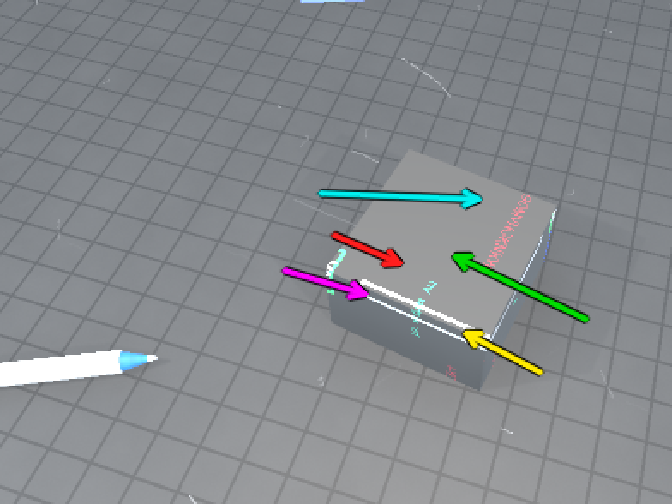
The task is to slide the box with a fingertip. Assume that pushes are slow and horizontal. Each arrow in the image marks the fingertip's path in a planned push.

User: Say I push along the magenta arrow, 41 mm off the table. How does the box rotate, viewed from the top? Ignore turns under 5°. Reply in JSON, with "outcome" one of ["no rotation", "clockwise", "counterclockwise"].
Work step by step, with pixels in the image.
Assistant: The push goes from (285, 270) to (364, 293).
In the image, it goes mostly right.
The center of mass is at (442, 264). Projected to the push's height, it's at (444, 243).
The push's line passes below the center of mass.
Pushing right, below the center of mass, turns it counterclockwise.
Answer: {"outcome": "counterclockwise"}
